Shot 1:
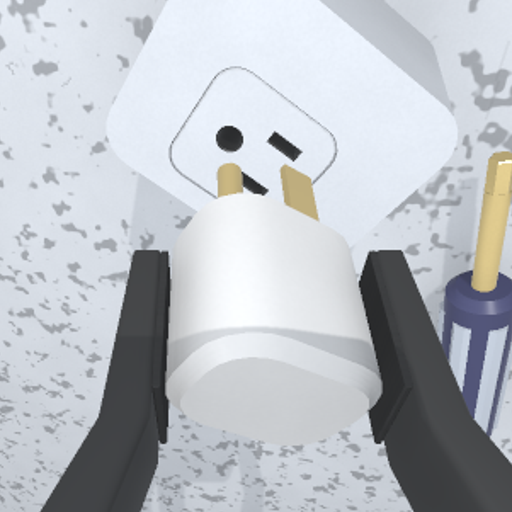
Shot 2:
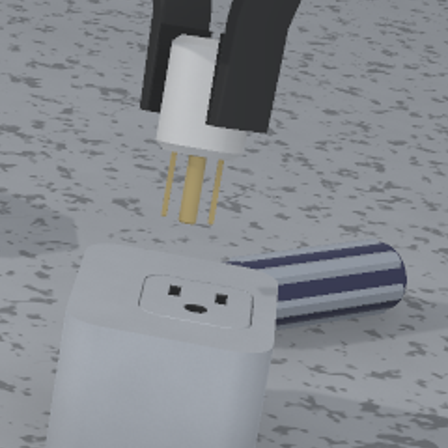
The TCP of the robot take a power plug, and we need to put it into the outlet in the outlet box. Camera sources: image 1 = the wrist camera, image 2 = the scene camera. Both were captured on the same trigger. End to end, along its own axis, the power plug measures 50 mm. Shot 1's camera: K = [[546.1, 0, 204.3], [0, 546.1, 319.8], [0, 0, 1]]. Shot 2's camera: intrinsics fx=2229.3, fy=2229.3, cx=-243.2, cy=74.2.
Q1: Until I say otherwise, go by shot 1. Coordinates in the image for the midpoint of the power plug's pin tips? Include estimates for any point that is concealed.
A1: [254, 184]

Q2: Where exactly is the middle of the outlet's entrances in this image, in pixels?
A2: [250, 154]

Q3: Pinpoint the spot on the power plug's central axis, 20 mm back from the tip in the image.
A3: [261, 256]

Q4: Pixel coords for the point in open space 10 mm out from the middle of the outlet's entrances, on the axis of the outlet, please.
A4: [243, 175]

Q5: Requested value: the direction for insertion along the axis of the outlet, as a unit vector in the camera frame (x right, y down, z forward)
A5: [0.20, -0.68, 0.70]

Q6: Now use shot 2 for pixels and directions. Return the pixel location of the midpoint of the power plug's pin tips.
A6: [186, 221]

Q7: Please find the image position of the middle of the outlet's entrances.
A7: [196, 301]

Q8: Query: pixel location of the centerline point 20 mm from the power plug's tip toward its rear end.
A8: [199, 148]

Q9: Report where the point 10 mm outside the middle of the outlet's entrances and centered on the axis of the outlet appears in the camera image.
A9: [202, 267]

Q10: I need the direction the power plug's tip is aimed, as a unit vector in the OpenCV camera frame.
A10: [-0.16, 0.99, 0.05]

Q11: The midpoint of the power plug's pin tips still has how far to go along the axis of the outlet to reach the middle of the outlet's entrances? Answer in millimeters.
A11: 21.9 mm

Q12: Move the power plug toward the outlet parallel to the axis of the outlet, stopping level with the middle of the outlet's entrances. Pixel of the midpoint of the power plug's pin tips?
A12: [174, 296]

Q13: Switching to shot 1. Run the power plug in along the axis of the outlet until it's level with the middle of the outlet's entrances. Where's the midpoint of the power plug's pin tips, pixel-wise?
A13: [267, 135]

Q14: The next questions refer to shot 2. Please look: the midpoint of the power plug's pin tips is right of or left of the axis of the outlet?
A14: left

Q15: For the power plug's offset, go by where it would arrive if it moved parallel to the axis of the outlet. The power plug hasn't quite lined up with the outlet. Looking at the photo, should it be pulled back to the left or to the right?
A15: It should be pulled back to the right.

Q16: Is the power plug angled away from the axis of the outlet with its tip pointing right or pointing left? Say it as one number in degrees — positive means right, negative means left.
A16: 0.0

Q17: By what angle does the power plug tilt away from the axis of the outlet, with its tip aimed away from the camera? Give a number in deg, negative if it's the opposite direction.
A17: -13.5

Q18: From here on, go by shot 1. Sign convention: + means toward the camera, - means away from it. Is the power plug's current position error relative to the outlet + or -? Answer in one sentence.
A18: The error is +.
